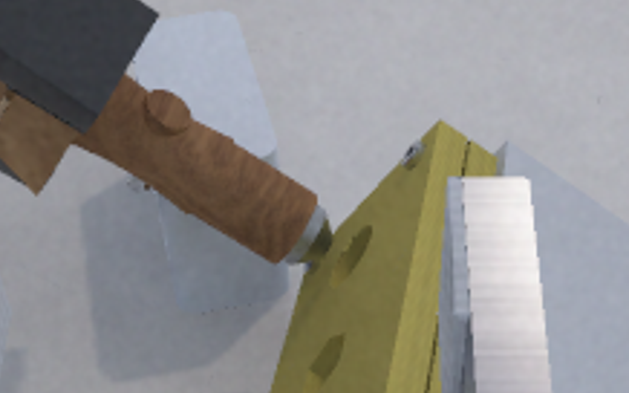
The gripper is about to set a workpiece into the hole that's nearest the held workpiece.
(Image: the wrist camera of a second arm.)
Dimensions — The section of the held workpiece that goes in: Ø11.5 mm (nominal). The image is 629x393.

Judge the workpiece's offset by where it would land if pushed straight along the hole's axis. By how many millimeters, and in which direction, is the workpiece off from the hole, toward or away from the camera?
5.0 mm away from the camera
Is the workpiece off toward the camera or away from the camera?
away from the camera
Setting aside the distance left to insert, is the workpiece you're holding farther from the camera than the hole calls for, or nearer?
Farther
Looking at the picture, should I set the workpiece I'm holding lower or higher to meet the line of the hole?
higher
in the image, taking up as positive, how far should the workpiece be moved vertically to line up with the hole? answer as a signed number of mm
+1.2 mm
